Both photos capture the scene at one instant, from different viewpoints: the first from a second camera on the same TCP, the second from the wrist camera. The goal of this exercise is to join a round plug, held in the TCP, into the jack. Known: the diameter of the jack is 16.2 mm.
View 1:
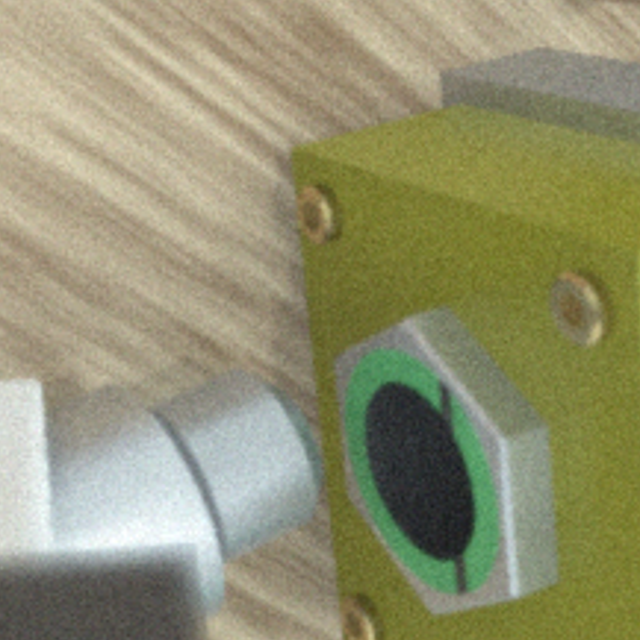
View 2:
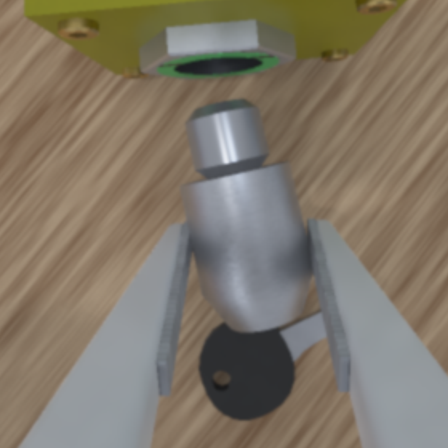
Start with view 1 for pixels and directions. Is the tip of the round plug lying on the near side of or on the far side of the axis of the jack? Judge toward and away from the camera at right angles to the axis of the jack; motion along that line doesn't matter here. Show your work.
View 1: tip at [288, 436], jack at [417, 471]
View 2: tip at [219, 105], jack at [218, 66]
Let g be the gap along the axis, d the offset away from view 1's camera, and s the offset downward in view 1
s ≈ -6.6 mm
In view 1 it looks 9.8 mm out along the axis: 0.86 g + 0.5 d + 0.01 s = 9.8
In view 2 it looks -0.4 mm across the axis (right is positive): 0.52 d + 0.85 s = -0.4
Solving: g = 5.6 mm, d = 10.0 mm
Final answer: far side
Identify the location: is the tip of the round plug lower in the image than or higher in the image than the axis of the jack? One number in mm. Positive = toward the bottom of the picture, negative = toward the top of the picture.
-6.6
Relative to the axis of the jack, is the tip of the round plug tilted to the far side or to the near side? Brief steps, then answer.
If it were straight, the round plug would be seen about 63° from end-on
It's seen about 68° from end-on
Its tail end leans 68 - 63 = 5° to the far side, so its tip points to the near side
Final answer: near side
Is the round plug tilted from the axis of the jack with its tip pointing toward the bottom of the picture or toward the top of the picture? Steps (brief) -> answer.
Tip at [288, 436]
20 mm back along its center line: [98, 527]
If it were straight, that would be at [94, 501]
The difference has a component of 26.2 px toward the bottom of the picture
At about 11.58 px/mm, that's 26.2 / 11.58 = 2.3 mm
Its tail end leans asin(2.3 / 20) = 7° that way, so its tip points toward the top of the picture
Final answer: up
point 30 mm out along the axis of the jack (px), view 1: [111, 579]
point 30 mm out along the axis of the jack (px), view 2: [231, 236]
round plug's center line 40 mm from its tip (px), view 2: [263, 305]
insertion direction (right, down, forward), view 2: [-0.08, -0.99, 0.13]
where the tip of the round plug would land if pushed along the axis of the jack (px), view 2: [217, 77]
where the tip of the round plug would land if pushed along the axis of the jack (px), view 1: [339, 419]
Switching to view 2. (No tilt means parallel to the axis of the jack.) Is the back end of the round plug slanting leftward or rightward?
It slants rightward.
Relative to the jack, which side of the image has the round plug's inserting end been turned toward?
Left
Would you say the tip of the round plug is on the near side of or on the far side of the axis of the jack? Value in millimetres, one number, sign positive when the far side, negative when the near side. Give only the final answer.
12.0
